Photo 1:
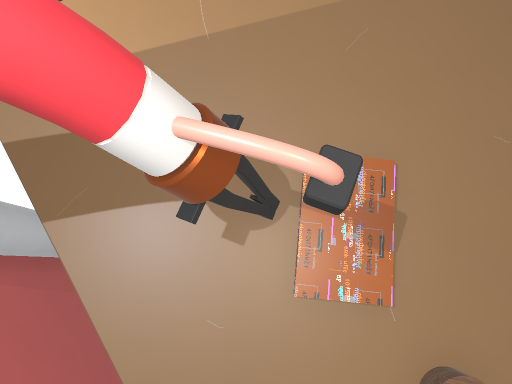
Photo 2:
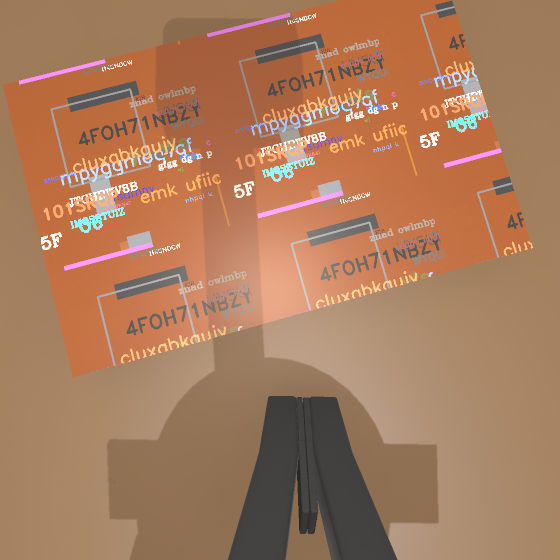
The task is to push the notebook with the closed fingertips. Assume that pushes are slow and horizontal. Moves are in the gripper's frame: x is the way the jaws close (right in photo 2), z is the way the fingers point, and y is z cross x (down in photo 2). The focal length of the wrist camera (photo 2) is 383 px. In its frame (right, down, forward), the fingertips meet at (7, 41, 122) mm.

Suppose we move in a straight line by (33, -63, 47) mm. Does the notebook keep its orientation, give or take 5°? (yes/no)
no

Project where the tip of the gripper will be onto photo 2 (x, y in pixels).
(405, 169)

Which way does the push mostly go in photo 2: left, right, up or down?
up
